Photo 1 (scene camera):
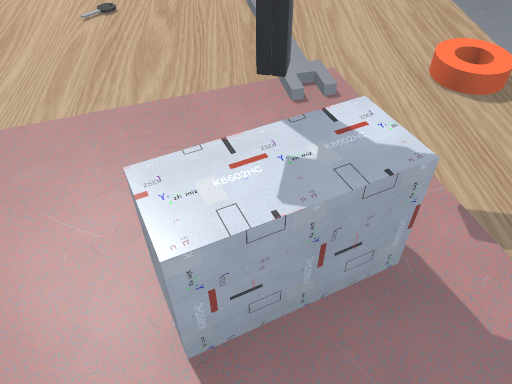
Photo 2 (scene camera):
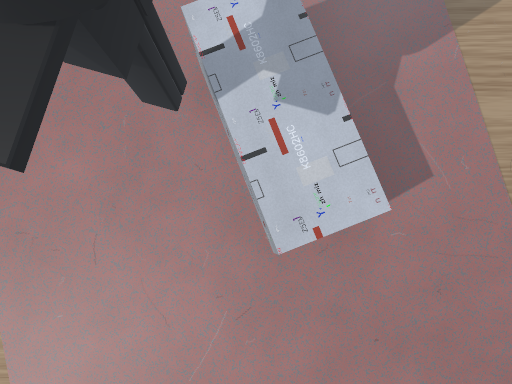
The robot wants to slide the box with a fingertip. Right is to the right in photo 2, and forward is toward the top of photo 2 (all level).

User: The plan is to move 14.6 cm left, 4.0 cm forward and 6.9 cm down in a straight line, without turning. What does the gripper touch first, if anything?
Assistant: Nothing
